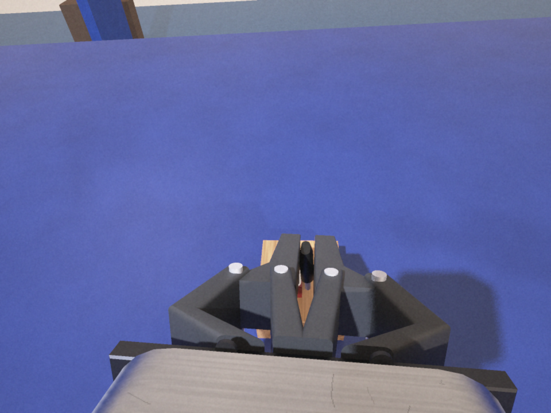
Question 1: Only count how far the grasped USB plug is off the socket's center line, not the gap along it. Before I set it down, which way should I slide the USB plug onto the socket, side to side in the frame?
Left

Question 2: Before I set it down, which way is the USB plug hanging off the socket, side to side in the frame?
Right

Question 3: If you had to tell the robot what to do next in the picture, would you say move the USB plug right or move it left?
I'd say move it left.

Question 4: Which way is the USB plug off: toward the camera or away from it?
Toward the camera, 5.9 mm.

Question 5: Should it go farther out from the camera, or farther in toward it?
Farther out from the camera, 5.9 mm.

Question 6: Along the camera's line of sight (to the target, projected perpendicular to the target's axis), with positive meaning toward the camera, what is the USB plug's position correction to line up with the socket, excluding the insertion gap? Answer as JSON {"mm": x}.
{"mm": -5.9}

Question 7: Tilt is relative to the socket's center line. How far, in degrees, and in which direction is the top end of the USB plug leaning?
3° to the left

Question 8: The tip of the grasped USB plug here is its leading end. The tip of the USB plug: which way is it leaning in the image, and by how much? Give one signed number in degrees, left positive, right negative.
-3°
